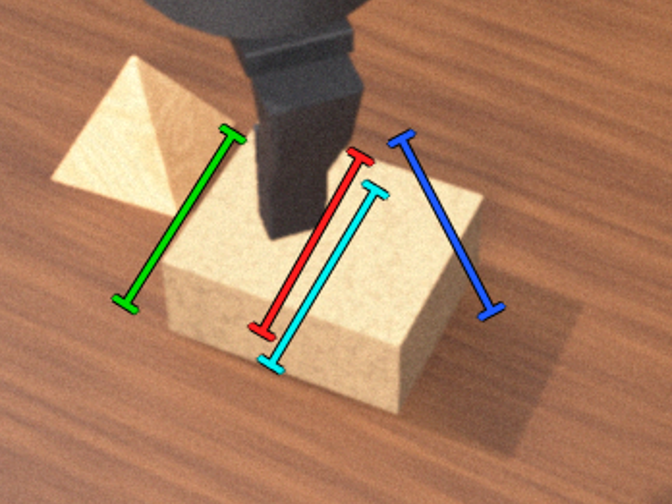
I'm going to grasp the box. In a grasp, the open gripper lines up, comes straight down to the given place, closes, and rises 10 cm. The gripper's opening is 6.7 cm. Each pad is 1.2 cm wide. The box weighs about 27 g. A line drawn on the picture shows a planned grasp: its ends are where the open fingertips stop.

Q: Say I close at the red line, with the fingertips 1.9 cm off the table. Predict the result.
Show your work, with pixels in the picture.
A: Open fingertips: [261, 331] and [360, 156]
Way in: clear.
The fingers overlap it by 0.9 cm from their tips.
Width at the pads: 5.5 cm
Once gripped, the pads press on it head-on.
Weight: about 27 g
Center of mass: [325, 263], 0.5 cm horizontally from the middle of where it's gripped
The pads can hold that.
Answer: It's held firmly, and lifts cleanly.
